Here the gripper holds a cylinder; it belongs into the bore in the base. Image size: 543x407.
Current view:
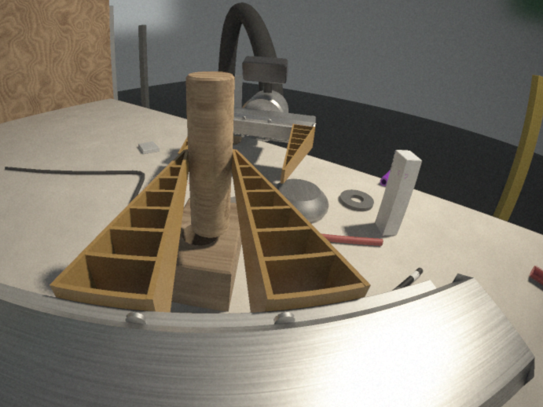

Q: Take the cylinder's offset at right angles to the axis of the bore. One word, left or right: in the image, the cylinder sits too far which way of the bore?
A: right
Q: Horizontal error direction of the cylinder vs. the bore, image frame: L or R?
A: R
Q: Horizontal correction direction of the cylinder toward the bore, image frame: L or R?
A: L
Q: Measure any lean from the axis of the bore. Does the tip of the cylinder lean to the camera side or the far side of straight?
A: It leans to the far side, by 2.5°.
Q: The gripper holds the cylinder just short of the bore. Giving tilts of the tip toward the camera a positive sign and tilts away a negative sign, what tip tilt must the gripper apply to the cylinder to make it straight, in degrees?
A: +2.5°
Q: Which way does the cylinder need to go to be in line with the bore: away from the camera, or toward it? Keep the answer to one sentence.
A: It needs to go away from the camera.
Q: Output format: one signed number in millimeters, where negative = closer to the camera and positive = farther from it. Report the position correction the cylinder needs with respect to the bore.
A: 5.5
